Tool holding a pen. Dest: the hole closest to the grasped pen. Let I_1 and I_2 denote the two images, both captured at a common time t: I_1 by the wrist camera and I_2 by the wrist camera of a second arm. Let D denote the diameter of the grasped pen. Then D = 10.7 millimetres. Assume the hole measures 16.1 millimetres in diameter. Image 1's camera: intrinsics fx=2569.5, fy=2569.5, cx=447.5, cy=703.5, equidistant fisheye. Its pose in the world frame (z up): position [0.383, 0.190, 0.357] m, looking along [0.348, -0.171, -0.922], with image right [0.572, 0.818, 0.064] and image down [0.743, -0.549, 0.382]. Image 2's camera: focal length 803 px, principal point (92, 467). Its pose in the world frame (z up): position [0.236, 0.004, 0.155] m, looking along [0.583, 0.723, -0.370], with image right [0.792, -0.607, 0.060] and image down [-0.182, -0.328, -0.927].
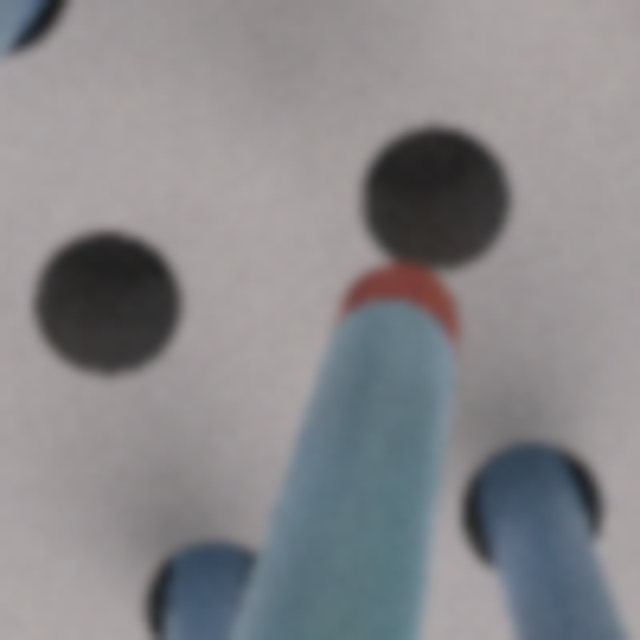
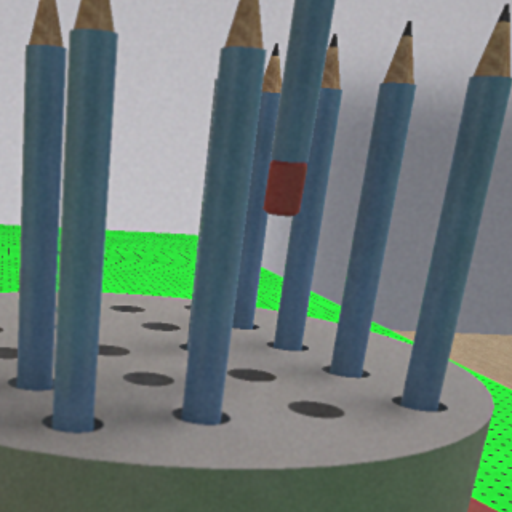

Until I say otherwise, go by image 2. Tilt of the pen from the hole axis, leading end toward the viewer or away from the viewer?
Away
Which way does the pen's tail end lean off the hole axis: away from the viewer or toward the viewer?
Toward
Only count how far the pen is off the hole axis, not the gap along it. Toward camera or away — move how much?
5.9 mm away from the camera.
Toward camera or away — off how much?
5.9 mm toward the camera.
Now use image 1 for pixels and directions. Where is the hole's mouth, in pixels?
(435, 200)
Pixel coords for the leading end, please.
(399, 320)
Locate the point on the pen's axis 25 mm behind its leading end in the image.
(382, 395)
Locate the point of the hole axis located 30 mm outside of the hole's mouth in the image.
(454, 261)
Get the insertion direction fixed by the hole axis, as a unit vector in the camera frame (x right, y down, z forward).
[-0.06, -0.38, 0.92]
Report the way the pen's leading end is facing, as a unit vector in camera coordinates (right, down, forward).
[0.03, -0.38, 0.93]
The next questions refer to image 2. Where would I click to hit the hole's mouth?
(251, 375)
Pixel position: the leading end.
(280, 213)
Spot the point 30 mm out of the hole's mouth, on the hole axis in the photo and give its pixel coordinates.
(264, 282)
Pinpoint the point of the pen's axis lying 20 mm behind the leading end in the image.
(292, 141)
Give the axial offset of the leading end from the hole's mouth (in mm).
51.1
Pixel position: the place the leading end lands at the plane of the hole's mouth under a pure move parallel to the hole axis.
(257, 380)
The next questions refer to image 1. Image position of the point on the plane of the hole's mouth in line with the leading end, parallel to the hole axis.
(377, 204)
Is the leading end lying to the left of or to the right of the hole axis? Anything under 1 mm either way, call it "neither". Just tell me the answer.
Left
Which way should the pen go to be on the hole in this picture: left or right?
right
